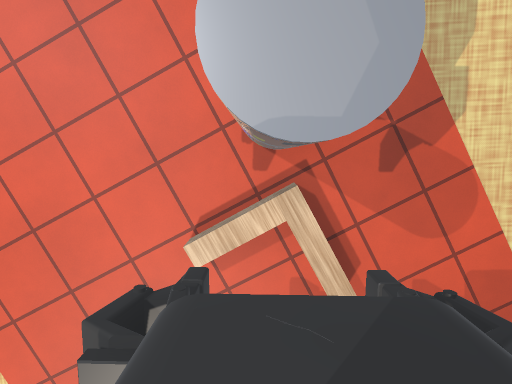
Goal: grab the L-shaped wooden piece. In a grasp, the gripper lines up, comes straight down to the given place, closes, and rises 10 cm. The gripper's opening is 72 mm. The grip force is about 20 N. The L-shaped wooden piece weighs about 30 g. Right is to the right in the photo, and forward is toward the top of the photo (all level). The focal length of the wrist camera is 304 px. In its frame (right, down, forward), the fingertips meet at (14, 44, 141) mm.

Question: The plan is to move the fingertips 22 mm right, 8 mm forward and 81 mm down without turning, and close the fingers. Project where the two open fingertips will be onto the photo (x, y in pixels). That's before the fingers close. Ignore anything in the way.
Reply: (258, 228) and (358, 229)

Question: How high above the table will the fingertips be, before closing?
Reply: -6 mm

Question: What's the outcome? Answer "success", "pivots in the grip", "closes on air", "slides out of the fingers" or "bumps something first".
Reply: bumps something first

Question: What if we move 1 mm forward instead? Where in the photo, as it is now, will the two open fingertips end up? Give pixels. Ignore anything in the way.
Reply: (209, 284) and (365, 286)

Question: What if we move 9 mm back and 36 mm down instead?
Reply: (220, 273) and (343, 275)

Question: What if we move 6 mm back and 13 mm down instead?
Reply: (214, 285) and (355, 288)

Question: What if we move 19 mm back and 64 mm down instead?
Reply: (225, 272) and (331, 274)

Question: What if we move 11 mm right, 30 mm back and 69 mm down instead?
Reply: (242, 284) and (345, 286)

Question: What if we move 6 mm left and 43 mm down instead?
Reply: (212, 256) and (331, 257)

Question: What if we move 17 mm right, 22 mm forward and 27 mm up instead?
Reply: (241, 261) and (438, 264)
